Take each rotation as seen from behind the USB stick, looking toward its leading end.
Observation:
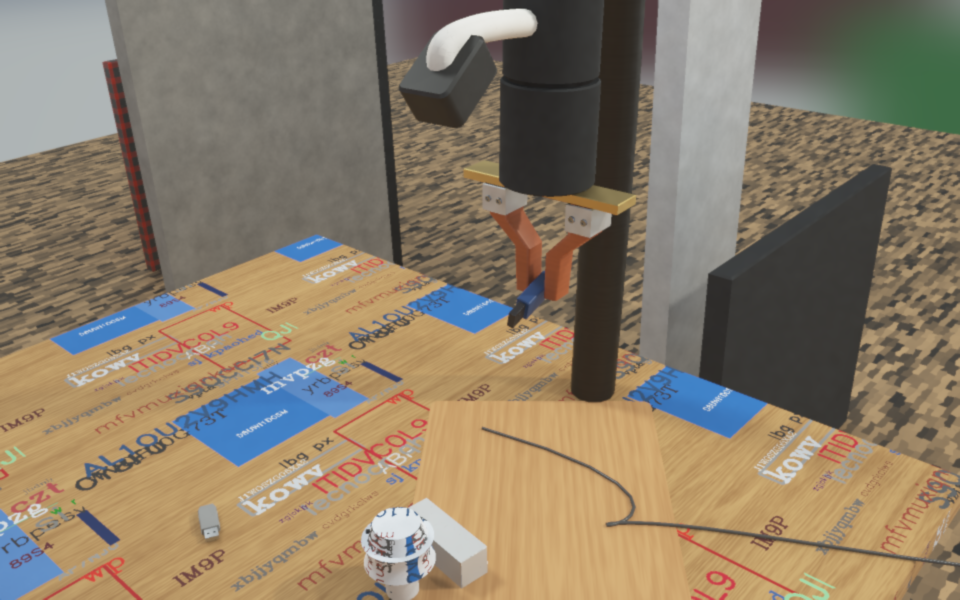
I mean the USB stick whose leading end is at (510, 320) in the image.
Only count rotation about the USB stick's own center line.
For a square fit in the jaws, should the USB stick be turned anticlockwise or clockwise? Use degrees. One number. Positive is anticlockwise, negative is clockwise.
-16.7
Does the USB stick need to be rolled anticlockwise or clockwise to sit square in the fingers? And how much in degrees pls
clockwise, 16.7 degrees
